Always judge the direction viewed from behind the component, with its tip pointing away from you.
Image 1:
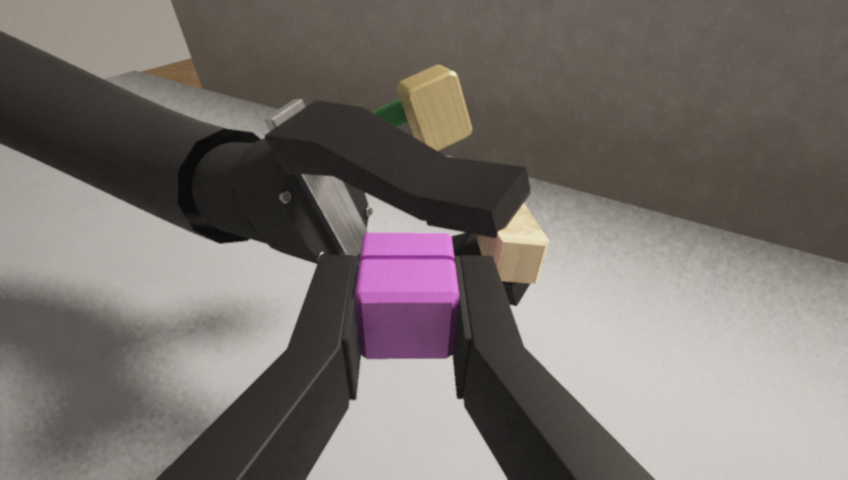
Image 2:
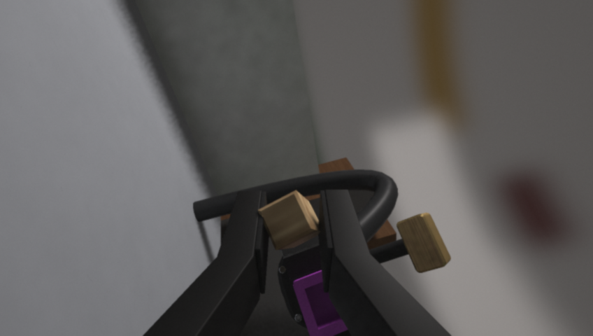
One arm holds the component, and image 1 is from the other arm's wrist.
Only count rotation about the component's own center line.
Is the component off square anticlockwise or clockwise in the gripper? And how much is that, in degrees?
anticlockwise, 25°
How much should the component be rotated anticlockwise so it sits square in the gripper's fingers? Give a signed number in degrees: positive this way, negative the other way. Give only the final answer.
-25
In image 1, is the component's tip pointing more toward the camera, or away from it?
toward
